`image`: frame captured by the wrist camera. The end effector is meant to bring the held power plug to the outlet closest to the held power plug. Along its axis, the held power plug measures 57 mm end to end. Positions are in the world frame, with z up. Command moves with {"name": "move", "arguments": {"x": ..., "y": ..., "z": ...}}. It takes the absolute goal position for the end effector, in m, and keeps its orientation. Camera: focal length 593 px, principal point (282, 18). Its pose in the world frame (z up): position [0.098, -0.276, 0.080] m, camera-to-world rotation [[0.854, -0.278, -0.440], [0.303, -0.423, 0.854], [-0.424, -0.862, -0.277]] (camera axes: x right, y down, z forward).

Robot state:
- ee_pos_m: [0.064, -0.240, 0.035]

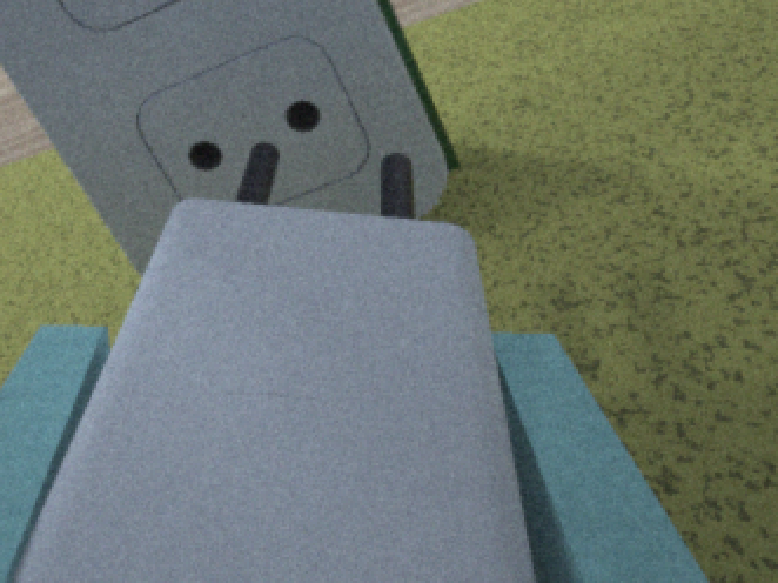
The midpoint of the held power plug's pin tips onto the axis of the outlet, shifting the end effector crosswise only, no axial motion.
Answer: {"name": "move", "arguments": {"x": 0.051, "y": -0.244, "z": 0.035}}

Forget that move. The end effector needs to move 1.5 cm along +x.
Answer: {"name": "move", "arguments": {"x": 0.079, "y": -0.240, "z": 0.035}}
